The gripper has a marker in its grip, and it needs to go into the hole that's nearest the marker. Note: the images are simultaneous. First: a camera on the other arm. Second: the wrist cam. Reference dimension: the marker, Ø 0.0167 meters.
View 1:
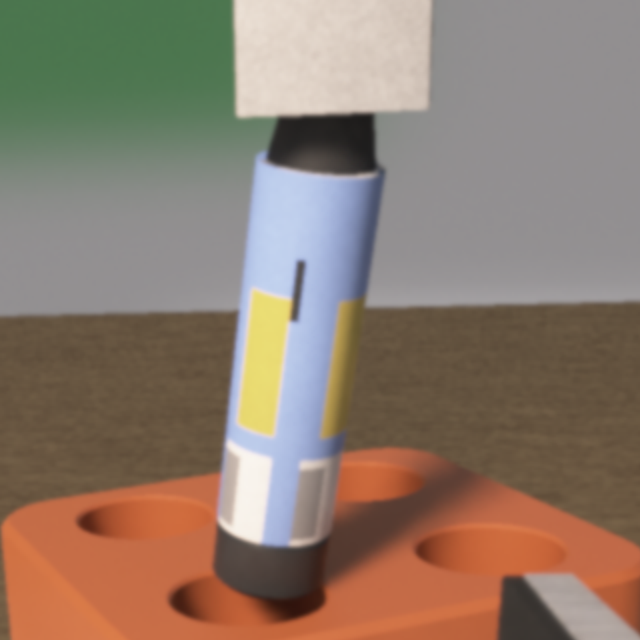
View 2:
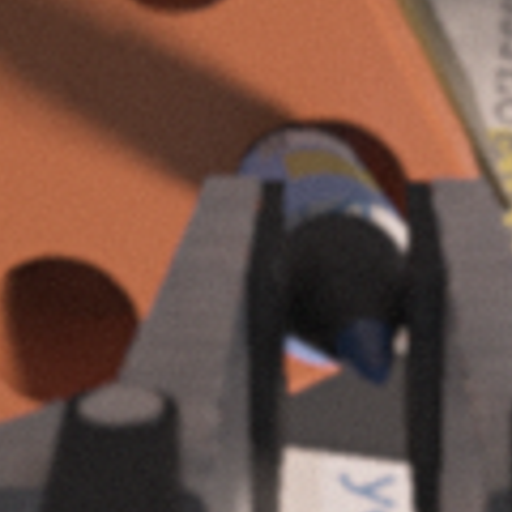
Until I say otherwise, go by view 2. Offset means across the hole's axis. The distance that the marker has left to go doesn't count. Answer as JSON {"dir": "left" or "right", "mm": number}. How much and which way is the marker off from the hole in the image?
{"dir": "left", "mm": 3.9}
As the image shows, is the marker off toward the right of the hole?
No
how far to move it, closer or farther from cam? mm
farther, 2.4 mm
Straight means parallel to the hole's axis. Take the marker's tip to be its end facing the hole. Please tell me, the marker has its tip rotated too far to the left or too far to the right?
Too far to the left.
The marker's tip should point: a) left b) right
b
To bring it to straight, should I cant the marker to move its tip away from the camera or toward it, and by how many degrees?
Tip toward the camera, 8°
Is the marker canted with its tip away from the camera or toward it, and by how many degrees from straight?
Tip away from the camera, 8°
